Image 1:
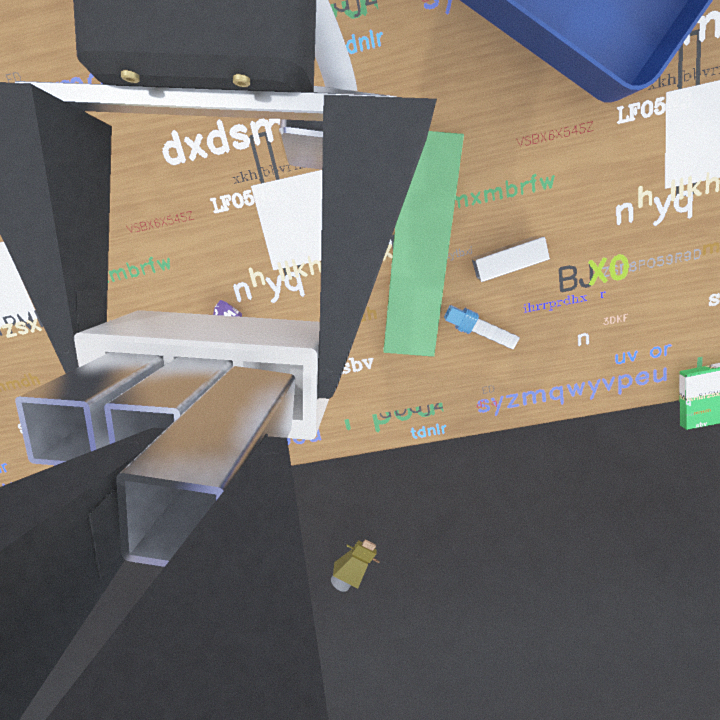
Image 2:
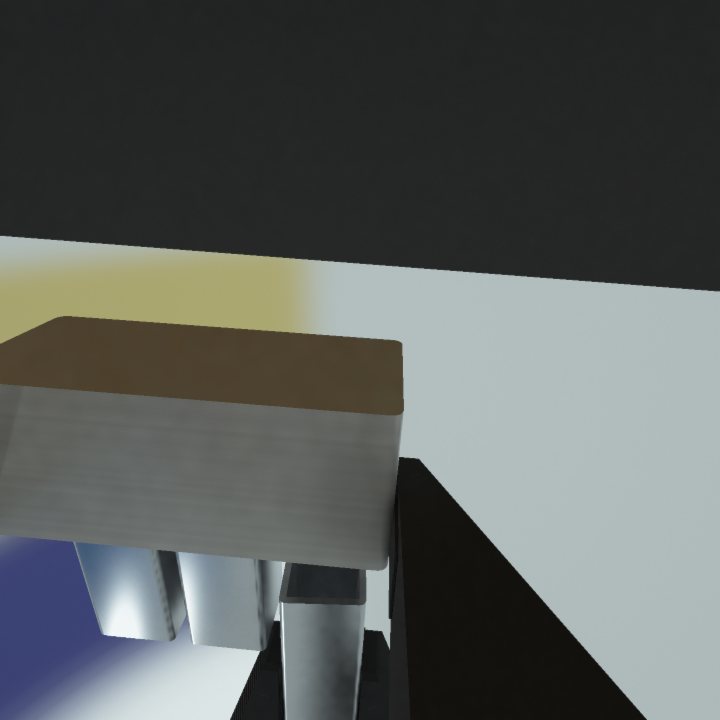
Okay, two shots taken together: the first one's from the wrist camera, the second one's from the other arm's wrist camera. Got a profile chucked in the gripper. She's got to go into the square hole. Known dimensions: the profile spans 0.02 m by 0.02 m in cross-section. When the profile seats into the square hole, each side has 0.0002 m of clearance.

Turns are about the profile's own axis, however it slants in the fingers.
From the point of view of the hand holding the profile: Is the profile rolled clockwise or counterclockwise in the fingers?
clockwise
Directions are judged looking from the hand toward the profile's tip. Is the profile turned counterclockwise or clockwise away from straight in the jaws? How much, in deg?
4 degrees clockwise
